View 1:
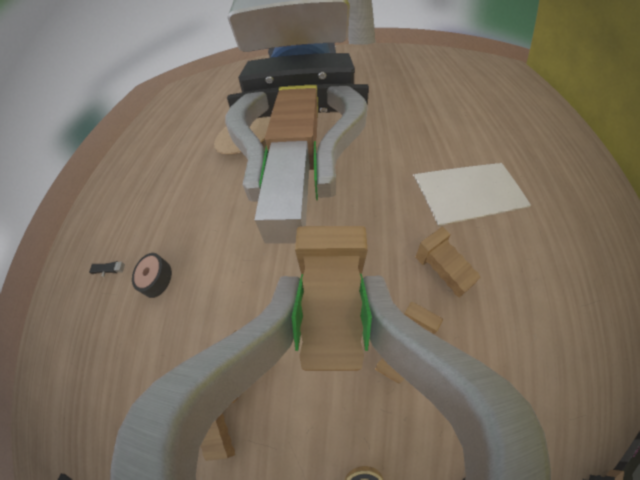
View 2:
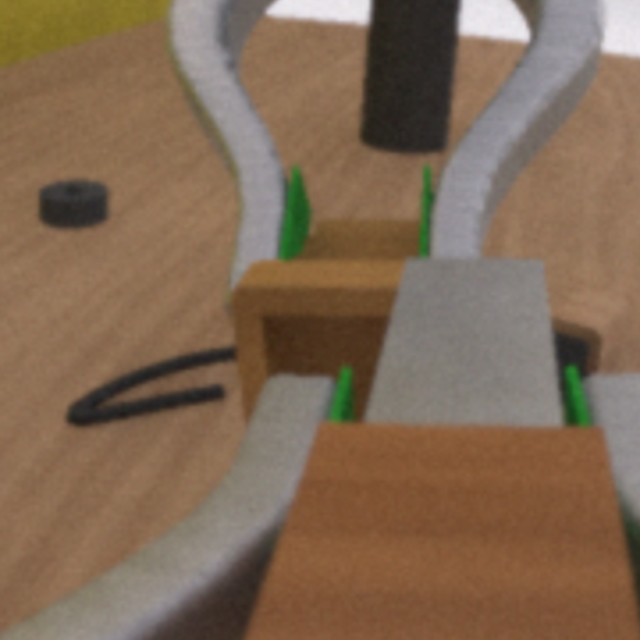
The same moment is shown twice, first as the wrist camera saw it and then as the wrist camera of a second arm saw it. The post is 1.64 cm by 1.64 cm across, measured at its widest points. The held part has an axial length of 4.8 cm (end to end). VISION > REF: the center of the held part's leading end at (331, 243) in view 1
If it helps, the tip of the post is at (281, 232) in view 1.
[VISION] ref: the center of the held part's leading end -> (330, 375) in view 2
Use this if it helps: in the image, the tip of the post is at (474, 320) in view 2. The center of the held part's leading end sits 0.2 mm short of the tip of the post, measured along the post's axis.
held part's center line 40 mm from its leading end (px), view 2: (369, 266)
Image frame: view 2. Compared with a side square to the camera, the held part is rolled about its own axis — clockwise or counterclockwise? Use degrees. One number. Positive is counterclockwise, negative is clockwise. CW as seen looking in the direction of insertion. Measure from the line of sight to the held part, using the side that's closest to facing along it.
-21
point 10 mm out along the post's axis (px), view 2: (476, 290)
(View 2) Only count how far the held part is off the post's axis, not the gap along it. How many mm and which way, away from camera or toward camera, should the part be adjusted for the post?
12.1 mm toward the camera.
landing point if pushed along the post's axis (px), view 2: (330, 376)
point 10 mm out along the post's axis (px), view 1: (278, 256)
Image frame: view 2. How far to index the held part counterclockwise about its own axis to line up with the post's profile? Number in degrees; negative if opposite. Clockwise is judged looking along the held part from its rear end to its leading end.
0
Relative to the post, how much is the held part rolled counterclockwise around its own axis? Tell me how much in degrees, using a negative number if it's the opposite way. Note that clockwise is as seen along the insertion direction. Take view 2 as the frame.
0
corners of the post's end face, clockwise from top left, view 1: (254, 219), (300, 218), (305, 243), (264, 243)
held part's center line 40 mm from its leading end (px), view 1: (331, 347)
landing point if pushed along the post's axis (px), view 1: (331, 243)
